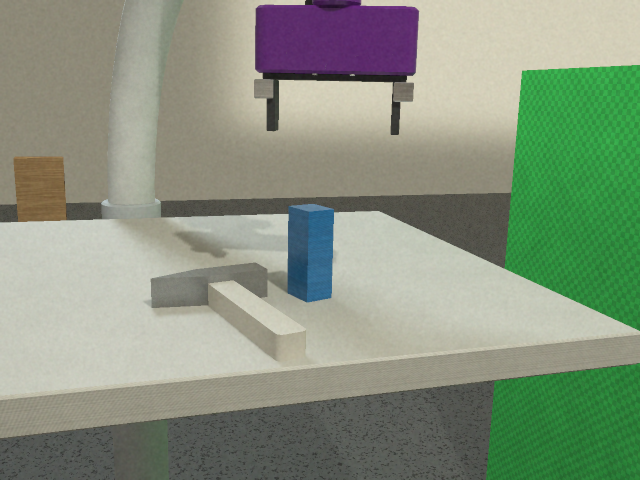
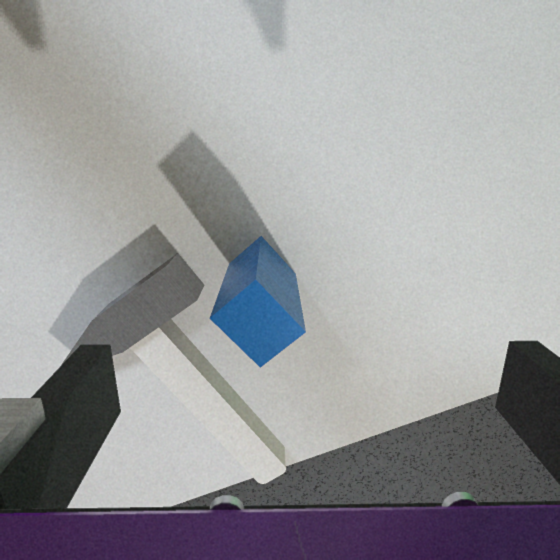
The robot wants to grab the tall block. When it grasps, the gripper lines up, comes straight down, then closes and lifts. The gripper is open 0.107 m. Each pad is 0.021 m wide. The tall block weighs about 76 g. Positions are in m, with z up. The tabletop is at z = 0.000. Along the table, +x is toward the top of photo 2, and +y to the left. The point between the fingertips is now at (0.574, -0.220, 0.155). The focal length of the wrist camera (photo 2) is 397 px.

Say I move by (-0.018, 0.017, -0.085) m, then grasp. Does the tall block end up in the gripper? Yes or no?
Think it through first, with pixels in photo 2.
Open fingertips: (151, 312) and (367, 310)
Their height above the table: 0.070 m
Way in: clear.
The fingers overlap it by 0.016 m from their tips.
Width at the pads: 0.043 m
Once gripped, the pads press on it head-on.
Weight: about 76 g
Center of mass: (260, 291), 0.000 m horizontally from the middle of where it's gripped
The pads can hold that.
Answer: Yes
